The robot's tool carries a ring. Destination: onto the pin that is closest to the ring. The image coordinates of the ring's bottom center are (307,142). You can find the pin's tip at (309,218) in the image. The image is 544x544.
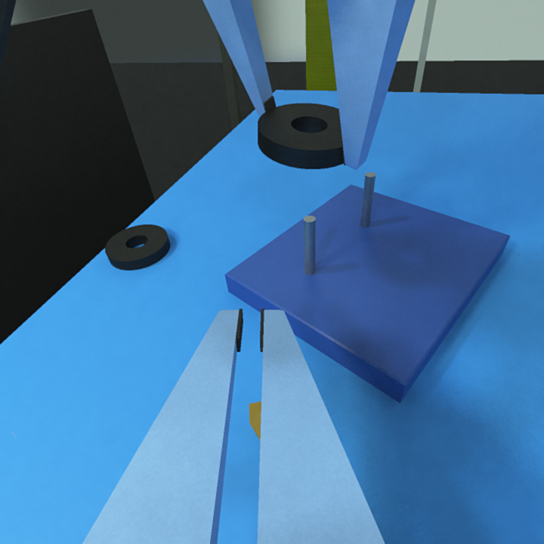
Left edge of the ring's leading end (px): (257,140)
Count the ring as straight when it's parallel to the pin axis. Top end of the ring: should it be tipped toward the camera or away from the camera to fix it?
away
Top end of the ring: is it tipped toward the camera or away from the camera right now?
toward
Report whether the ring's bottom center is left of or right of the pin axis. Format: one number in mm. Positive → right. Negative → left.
-0.7
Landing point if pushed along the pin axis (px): (308,218)
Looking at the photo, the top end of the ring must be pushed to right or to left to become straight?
left
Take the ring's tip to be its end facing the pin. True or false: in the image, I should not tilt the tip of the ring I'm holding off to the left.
True
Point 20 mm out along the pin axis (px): (309,186)
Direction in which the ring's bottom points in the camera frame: [-0.02, 0.68, 0.73]
